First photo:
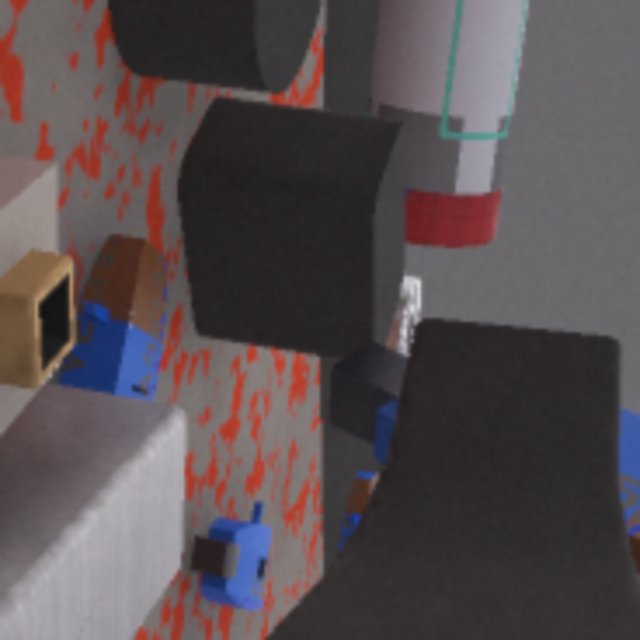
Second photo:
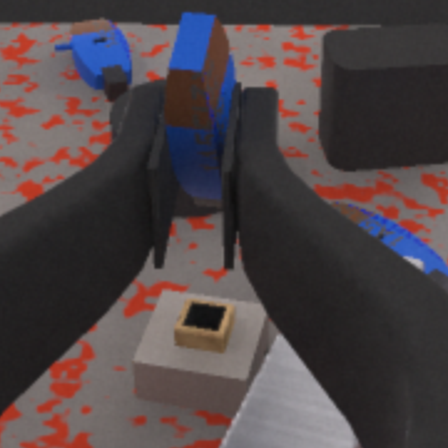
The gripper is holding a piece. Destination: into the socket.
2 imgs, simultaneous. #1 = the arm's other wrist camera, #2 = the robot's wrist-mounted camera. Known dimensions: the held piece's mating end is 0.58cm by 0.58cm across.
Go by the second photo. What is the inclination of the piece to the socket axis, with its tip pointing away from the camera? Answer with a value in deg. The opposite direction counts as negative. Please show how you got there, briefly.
If it were straight, the piece would be seen about 55° from end-on
It's seen about 31° from end-on
Its rear end leans 55 - 31 = 24° closer to the camera, so its tip points farther from the camera
Answer: 24
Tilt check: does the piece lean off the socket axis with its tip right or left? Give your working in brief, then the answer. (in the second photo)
Tip at (215, 192)
30 mm back along its center line: (198, 87)
If it were straight, that would be at (213, 32)
The difference has a component of 15.1 px left
At about 6.74 px/mm, that's 15.1 / 6.74 = 2.2 mm
Its rear end leans asin(2.2 / 30) = 4° that way, so its tip points right
Answer: Right
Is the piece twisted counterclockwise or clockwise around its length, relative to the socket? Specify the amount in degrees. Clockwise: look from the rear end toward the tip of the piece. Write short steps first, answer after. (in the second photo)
Across its tip, its midline runs from (198, 190) to (232, 194)
Matched to the socket, that would run from (198, 189) to (231, 195)
So it's rolled about 2° counterclockwise
Answer: Counterclockwise, 2°
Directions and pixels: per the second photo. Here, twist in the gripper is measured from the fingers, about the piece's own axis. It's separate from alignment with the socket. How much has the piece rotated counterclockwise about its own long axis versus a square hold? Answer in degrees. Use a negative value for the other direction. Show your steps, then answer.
Across its tip, its midline runs from (198, 190) to (232, 194)
Square in the fingers, that would run from (197, 192) to (232, 192)
So it's rolled about 7° clockwise
Answer: -7
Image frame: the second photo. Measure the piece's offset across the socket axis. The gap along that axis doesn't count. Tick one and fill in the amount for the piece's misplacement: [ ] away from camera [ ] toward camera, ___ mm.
Away from camera, 1.1 mm
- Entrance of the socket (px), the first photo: (55, 322)
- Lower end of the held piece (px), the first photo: (349, 381)
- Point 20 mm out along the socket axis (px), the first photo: (267, 357)
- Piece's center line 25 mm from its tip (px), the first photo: (597, 495)
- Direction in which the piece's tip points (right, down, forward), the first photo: [-0.87, -0.37, 0.34]
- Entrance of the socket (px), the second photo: (204, 316)
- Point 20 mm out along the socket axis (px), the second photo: (202, 229)
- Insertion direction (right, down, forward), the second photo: [-0.03, 0.89, 0.46]
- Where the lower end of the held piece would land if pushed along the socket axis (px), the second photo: (216, 312)
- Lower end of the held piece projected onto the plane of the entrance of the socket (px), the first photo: (62, 333)
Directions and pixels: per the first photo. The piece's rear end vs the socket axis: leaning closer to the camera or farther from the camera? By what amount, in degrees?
Closer, 21°
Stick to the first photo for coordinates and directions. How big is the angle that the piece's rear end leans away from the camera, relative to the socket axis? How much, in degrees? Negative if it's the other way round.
-21
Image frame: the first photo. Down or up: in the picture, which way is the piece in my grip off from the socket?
down
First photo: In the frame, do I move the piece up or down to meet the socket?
up
